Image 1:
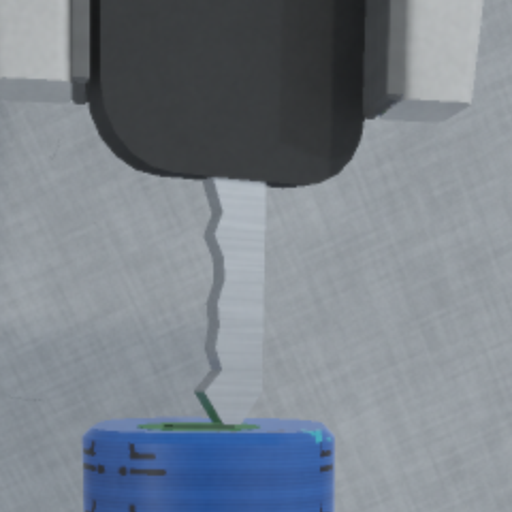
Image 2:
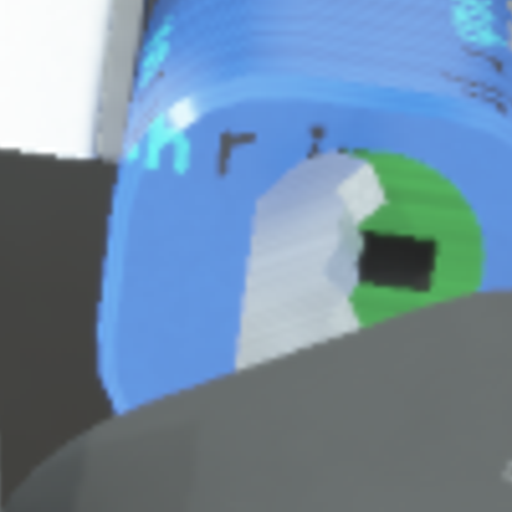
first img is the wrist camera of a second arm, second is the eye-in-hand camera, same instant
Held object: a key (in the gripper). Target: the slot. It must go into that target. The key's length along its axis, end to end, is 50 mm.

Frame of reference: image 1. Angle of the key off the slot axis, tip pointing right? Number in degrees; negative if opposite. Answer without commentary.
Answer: -1
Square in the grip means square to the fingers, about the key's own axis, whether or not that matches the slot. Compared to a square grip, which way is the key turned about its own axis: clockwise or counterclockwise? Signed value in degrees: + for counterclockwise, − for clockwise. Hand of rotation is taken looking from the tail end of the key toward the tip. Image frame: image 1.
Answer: 22
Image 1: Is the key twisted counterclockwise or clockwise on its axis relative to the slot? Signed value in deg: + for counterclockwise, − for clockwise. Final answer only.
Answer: 30
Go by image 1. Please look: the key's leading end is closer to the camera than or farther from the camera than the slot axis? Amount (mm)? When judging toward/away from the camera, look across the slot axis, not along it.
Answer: closer, 4.7 mm
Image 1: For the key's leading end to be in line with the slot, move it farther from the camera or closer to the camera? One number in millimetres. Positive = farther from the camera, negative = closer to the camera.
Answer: 4.7
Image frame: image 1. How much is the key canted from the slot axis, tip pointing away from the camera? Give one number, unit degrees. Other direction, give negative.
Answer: -1
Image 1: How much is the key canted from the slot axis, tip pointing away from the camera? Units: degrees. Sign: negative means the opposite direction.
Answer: -1
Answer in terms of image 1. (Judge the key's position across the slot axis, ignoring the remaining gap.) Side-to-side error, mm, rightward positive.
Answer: 2.7 mm
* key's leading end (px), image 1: (226, 423)
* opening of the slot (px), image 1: (198, 426)
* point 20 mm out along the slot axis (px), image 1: (198, 217)
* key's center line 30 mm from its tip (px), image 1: (231, 94)
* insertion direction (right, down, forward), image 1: [-0.01, 0.99, 0.17]
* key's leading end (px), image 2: (324, 175)
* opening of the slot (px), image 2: (368, 257)
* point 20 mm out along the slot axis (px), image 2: (365, 439)
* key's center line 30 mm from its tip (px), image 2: (299, 465)
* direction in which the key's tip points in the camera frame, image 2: [-0.04, -0.47, 0.88]
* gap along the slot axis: 0.7 mm
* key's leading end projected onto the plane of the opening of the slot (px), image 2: (324, 170)
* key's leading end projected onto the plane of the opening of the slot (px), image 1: (226, 430)
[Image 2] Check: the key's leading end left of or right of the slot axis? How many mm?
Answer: left, 2.4 mm
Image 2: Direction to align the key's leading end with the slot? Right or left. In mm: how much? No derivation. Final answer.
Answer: right, 2.4 mm
